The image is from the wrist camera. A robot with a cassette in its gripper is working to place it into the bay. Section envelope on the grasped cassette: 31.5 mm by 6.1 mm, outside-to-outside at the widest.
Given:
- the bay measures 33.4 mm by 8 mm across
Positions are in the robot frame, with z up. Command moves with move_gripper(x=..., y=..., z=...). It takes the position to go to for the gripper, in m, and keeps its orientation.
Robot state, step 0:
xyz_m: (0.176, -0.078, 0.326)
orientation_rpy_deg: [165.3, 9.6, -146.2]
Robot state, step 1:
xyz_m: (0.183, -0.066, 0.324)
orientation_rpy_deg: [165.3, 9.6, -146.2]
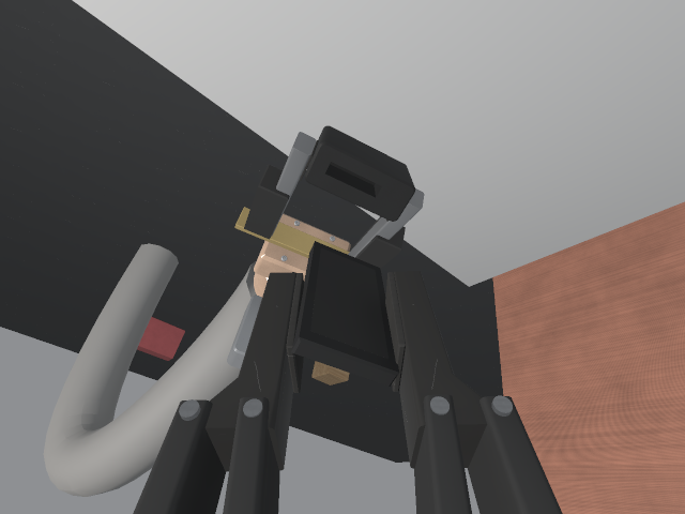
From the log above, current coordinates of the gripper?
(0.183, -0.066, 0.324)

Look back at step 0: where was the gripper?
(0.176, -0.078, 0.326)

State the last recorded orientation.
[165.3, 9.6, -146.2]

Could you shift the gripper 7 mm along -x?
move_gripper(x=0.176, y=-0.066, z=0.324)
